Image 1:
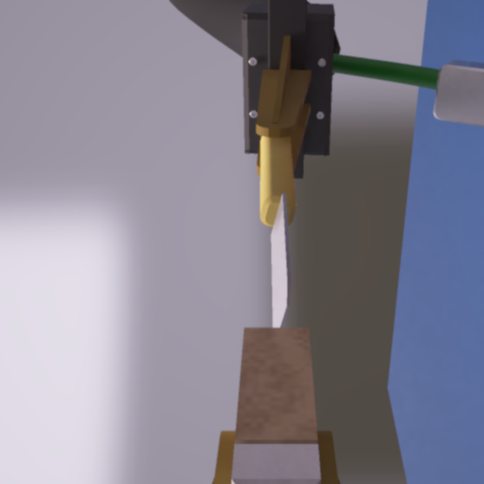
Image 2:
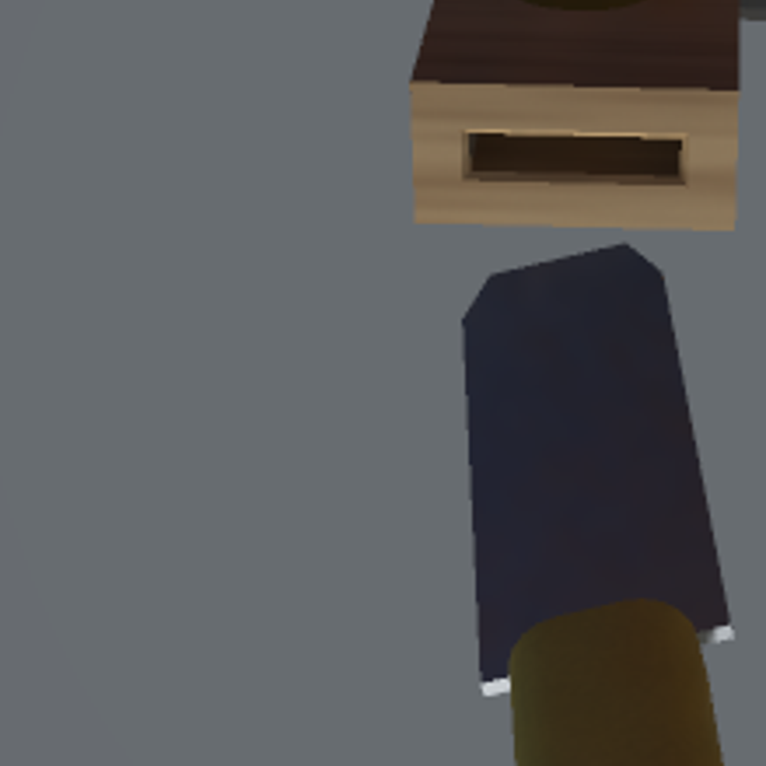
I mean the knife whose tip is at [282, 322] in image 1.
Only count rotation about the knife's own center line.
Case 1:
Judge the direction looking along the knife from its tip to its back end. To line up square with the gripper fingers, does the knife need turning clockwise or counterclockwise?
Counterclockwise
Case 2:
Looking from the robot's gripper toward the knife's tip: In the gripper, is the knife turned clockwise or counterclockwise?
Counterclockwise
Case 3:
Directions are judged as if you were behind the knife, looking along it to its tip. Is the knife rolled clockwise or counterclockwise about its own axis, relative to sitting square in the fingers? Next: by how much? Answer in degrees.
13° counterclockwise
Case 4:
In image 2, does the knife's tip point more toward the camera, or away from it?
Away
